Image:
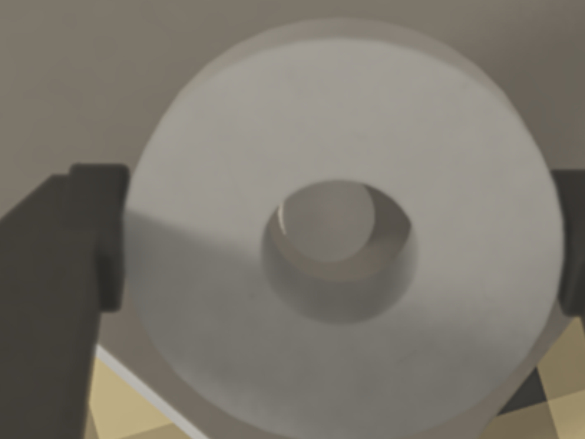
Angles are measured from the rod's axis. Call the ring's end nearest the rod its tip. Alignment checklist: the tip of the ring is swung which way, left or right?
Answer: right
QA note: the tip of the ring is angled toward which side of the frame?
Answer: Right
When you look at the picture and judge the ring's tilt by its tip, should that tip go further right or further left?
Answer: The tip should go further left.
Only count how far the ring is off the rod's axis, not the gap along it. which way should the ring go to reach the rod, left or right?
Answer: left
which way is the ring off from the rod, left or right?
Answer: right
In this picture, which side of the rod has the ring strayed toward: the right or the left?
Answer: It has strayed toward the right.
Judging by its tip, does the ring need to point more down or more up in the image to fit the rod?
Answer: down
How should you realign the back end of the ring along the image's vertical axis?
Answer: Tilt it up
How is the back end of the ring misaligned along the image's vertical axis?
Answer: Tilted down
